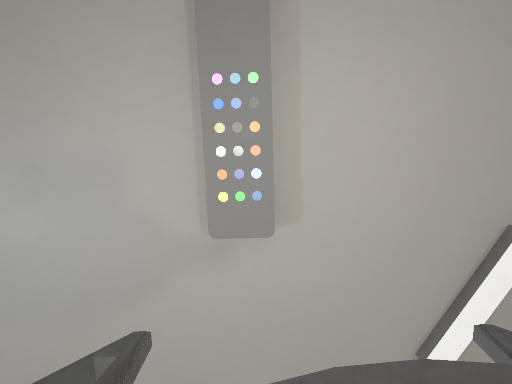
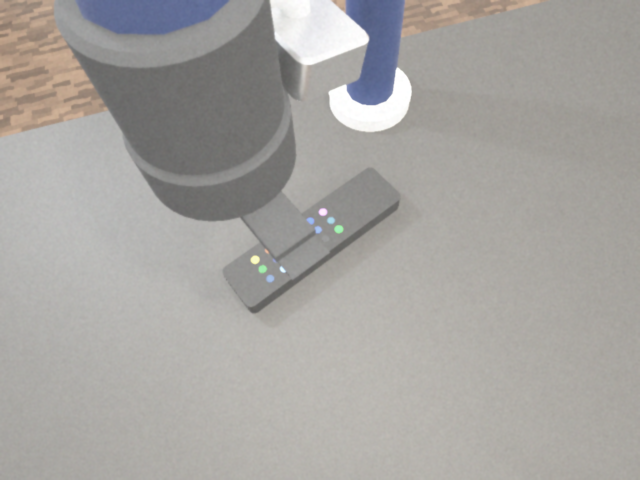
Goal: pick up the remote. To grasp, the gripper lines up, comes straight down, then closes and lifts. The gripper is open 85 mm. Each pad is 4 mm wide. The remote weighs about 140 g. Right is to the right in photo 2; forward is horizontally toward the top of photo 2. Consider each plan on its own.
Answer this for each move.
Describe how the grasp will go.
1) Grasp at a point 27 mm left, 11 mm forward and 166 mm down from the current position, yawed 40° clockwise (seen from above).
It slips out as the fingers close.
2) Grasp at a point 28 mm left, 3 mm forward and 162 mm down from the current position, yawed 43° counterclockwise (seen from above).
A finger catches its edge, and pushes it aside.
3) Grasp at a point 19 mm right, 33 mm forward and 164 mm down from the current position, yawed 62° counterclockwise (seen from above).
A finger hits the remote on the way in.
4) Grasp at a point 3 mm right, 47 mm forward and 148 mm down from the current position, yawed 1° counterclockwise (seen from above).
The fingers miss it, and close on air.
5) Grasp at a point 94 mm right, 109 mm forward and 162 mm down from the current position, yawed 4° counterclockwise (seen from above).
It's held firmly, and lifts cleanly.
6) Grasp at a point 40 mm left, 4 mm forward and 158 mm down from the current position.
The fingers miss it, and close on air.
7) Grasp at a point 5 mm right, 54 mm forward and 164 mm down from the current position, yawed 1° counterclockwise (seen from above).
It's held firmly, and lifts cleanly.
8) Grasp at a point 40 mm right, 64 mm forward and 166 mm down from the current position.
It's held firmly, and lifts cleanly.
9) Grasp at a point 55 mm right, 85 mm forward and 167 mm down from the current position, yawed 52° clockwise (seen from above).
A finger hits the remote on the way in.
